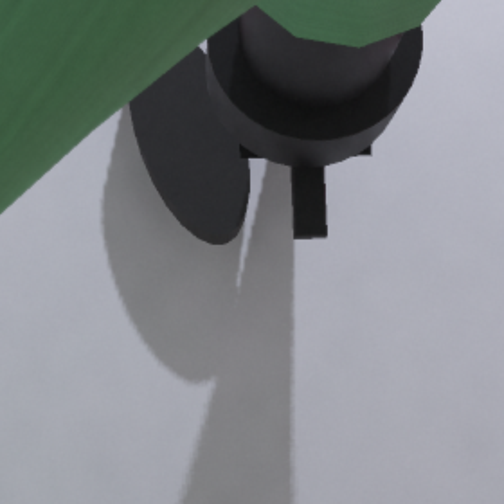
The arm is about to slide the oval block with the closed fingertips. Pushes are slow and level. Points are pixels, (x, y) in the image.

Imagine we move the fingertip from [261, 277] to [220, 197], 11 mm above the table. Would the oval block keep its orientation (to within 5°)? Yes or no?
Yes
